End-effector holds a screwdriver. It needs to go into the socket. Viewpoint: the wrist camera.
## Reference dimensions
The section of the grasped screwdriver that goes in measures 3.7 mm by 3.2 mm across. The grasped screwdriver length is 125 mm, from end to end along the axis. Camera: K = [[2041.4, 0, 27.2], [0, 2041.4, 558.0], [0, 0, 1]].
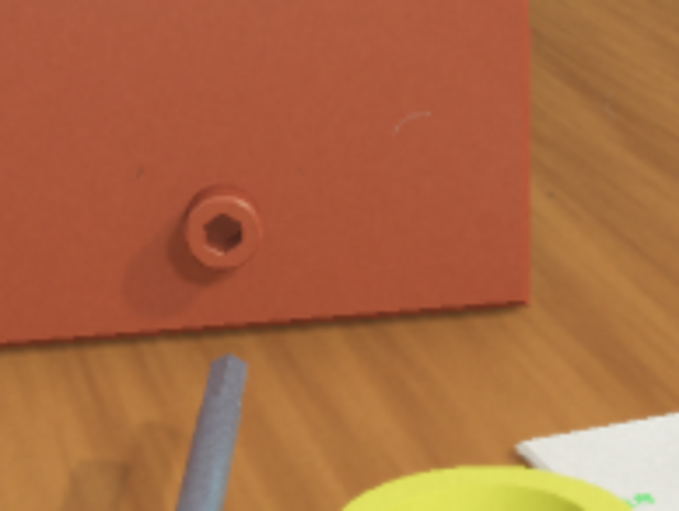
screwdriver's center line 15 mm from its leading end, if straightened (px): (231, 437)
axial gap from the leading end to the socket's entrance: 31.7 mm
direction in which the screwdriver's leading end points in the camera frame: [0.17, -0.46, 0.87]
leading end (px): (228, 371)
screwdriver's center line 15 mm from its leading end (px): (214, 438)
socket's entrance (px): (222, 234)
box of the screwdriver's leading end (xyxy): [210, 353, 246, 388]
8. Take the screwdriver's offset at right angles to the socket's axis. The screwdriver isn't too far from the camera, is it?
Yes, it is.
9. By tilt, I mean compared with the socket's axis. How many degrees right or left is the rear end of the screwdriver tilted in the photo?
5° left.
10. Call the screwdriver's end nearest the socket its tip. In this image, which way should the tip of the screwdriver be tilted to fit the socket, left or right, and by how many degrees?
Left, 5 degrees
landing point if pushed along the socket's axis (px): (225, 257)
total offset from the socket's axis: 2.5 mm
